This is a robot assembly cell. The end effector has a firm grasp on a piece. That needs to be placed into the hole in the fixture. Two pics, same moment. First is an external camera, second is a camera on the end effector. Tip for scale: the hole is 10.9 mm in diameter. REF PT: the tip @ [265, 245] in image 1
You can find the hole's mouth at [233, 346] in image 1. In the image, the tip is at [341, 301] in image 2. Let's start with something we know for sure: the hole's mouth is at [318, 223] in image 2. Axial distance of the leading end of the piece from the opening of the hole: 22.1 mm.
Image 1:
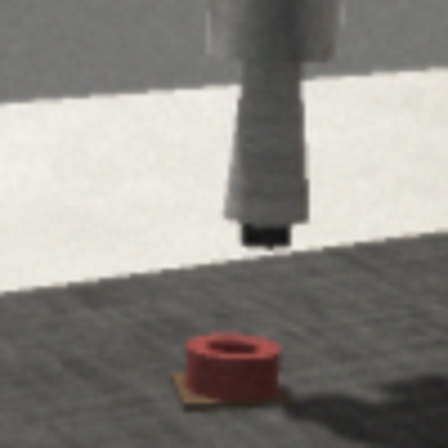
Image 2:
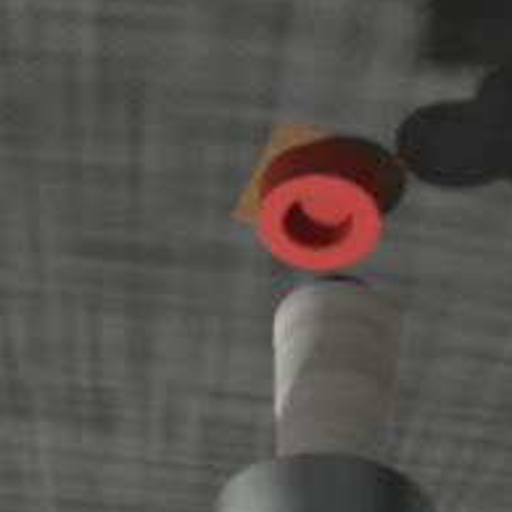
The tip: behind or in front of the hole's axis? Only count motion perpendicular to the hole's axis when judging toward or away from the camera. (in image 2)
In front
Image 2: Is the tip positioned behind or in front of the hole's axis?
In front
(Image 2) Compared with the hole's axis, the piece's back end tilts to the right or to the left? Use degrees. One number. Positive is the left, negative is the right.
2.5
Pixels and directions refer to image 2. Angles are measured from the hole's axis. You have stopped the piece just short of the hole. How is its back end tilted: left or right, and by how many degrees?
Left, 2.5°
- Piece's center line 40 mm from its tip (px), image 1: [273, 51]
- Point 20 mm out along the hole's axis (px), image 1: [238, 252]
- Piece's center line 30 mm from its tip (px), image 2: [329, 464]
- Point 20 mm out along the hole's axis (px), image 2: [315, 310]
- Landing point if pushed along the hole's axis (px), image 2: [341, 204]
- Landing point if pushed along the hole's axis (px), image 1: [259, 349]
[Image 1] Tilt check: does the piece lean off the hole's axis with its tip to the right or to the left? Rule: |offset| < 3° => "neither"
neither
